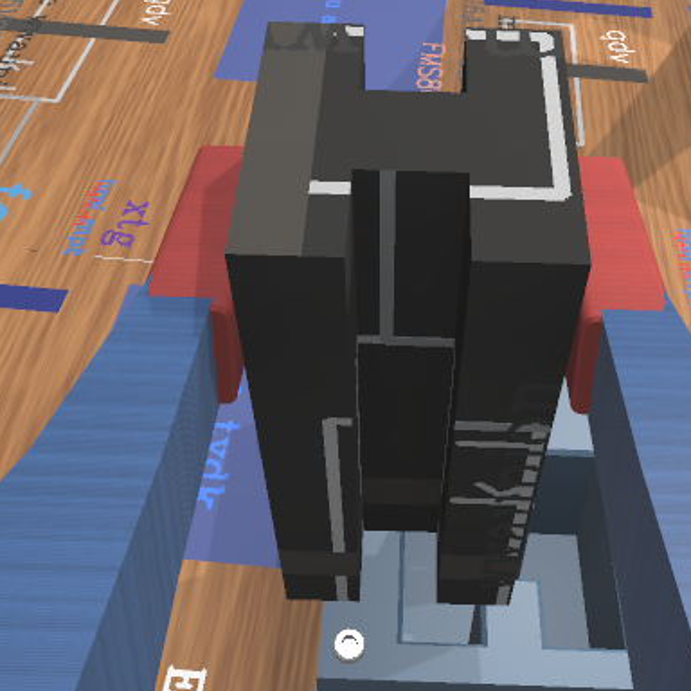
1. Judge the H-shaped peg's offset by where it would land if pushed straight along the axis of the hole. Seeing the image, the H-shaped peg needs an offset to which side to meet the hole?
The right
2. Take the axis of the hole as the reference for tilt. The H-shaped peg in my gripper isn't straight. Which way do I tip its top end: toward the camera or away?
Away from the camera.
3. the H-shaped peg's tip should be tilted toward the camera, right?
yes
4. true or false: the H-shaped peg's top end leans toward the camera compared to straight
true
